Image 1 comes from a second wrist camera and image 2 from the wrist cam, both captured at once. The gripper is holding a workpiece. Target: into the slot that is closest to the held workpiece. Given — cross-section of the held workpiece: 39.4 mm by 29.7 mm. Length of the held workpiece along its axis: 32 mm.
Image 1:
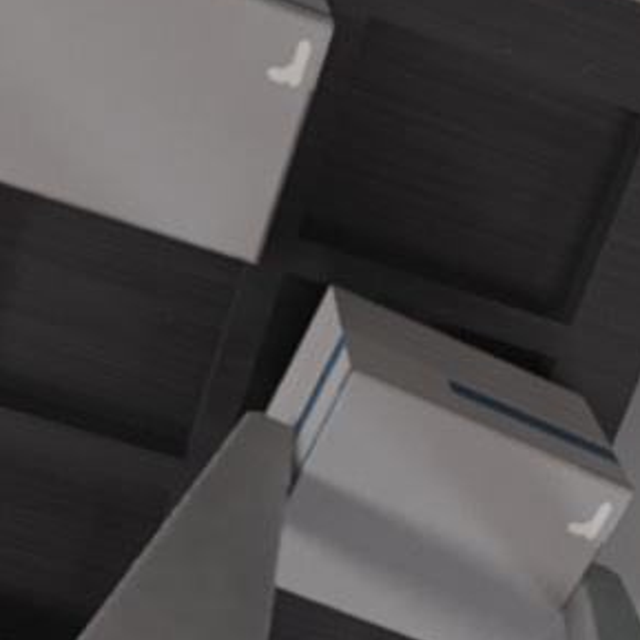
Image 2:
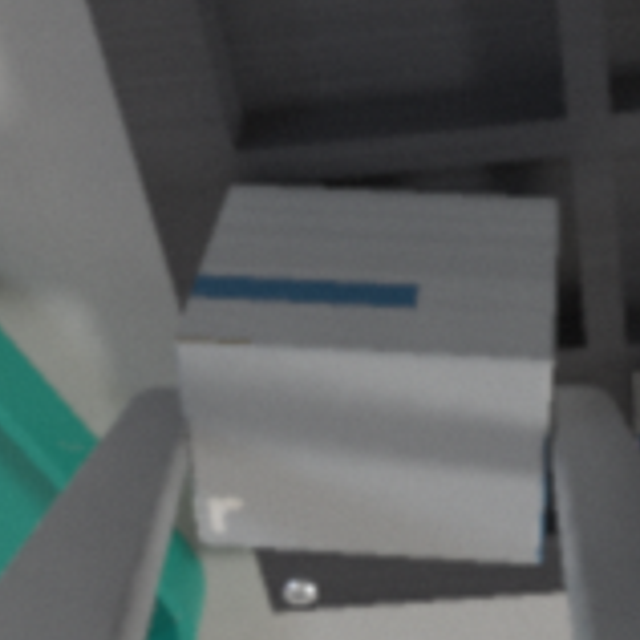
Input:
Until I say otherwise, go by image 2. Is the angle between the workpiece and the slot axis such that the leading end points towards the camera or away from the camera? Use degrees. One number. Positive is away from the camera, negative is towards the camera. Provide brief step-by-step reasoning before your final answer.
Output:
Leading end at (396, 289)
30 mm back along its center line: (367, 448)
If it were straight, that would be at (383, 455)
The difference has a component of 6.3 px towards the camera
At about 6.53 px/mm, that's 6.3 / 6.53 = 1.0 mm
Its rear end leans asin(1.0 / 30) = 2° that way, so its leading end points away from the camera
Final answer: +2

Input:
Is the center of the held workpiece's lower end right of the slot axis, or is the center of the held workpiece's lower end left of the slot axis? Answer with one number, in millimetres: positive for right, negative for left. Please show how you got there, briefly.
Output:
Leading end at (396, 289), slot at (422, 270)
Gap along the axis ≈ 3.7 mm
Pushed straight in, it lands at (397, 272)
Its miss has a component of 24.5 px left
Scale that way ≈ 7.79 px/mm
Offset = 24.5 / 7.79 = 3.1 mm
Final answer: -3.1

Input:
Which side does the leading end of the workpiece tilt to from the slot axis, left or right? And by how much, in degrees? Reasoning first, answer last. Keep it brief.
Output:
Leading end at (396, 289)
30 mm back along its center line: (367, 448)
If it were straight, that would be at (383, 455)
The difference has a component of 16.9 px left
At about 9.06 px/mm, that's 16.9 / 9.06 = 1.9 mm
Its rear end leans asin(1.9 / 30) = 4° that way, so its leading end points right
Final answer: 4° right

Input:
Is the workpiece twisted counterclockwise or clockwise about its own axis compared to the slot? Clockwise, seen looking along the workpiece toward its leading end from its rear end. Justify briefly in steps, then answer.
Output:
Across its leading end, its midline runs from (246, 282) to (547, 297)
Matched to the slot, that would run from (249, 298) to (547, 281)
So it's rolled about 7° clockwise
Final answer: Clockwise
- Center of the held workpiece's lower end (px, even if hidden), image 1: (411, 430)
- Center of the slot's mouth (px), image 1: (388, 414)
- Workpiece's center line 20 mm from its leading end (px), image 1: (429, 492)
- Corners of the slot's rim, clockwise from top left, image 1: (285, 271), (558, 358), (483, 547), (219, 470)
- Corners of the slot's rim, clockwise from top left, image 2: (242, 186), (570, 154), (587, 348), (290, 373)
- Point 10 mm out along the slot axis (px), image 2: (419, 319)
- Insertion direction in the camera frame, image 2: [0.02, -0.62, 0.78]
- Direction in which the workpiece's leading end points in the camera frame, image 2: [0.08, -0.59, 0.80]
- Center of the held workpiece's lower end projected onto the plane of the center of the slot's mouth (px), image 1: (409, 422)
